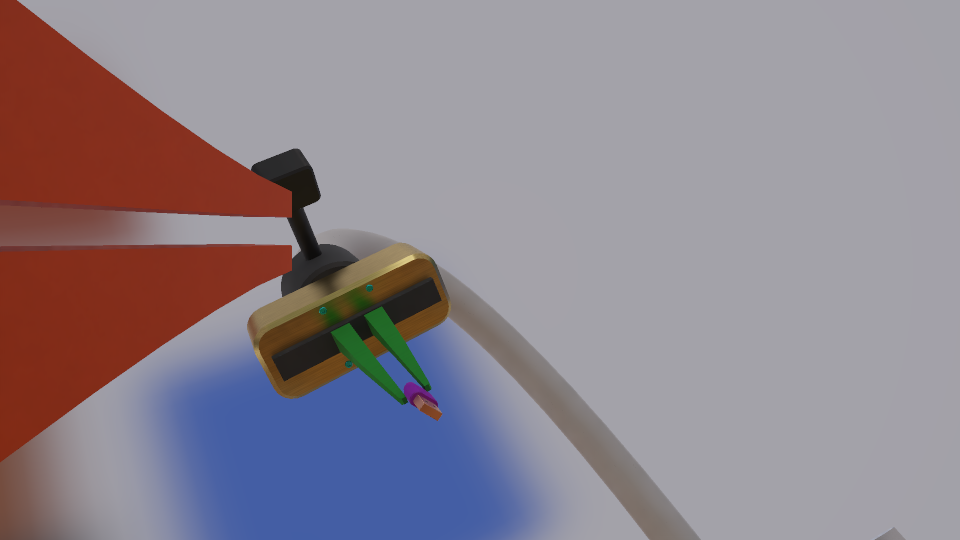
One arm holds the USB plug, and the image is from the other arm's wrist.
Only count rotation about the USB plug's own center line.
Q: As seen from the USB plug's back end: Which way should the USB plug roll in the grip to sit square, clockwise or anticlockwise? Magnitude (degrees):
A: 31 degrees anticlockwise
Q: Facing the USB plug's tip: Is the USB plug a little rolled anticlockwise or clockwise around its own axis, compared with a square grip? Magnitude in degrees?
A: 31 degrees anticlockwise
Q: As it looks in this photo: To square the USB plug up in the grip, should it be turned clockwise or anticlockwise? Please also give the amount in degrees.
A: 31 degrees clockwise
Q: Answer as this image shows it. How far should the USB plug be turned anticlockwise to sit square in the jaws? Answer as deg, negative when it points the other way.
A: -31
